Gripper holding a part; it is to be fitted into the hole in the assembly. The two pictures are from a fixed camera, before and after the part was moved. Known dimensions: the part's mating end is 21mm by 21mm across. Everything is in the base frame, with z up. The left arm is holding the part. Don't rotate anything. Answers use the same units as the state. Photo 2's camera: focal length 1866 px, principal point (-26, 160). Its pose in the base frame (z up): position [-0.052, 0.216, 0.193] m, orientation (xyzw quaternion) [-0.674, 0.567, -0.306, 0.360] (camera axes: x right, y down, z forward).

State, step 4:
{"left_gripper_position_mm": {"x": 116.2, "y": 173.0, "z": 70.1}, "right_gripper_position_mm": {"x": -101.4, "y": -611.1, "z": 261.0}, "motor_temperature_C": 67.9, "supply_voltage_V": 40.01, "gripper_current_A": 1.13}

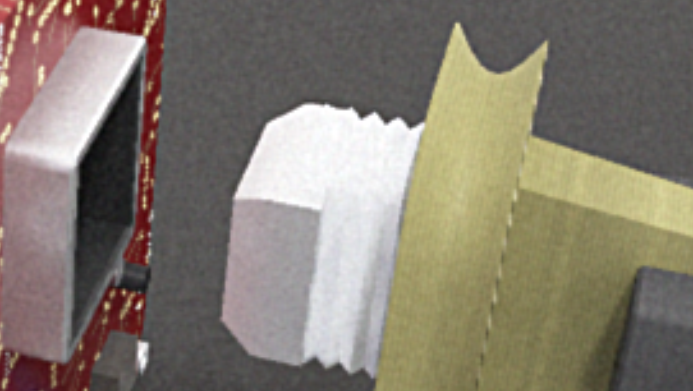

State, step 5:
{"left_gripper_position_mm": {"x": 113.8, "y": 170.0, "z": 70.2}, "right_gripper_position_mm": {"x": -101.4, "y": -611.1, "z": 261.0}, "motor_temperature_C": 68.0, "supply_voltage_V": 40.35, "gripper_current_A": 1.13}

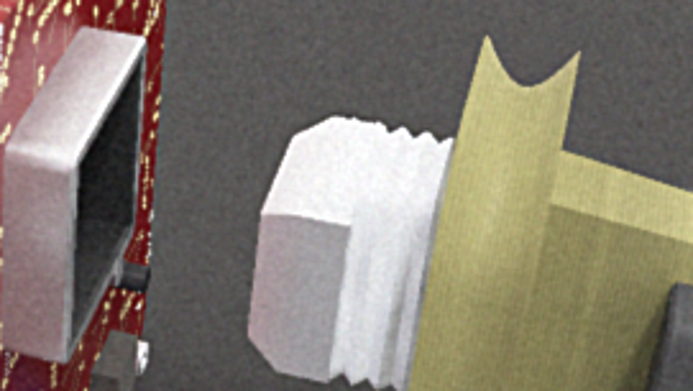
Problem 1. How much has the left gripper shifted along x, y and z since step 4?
{"x": -2.4, "y": -3.0, "z": 0.1}
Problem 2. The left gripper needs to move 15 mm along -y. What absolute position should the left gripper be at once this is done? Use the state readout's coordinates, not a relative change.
{"x": 113.8, "y": 155.0, "z": 70.2}
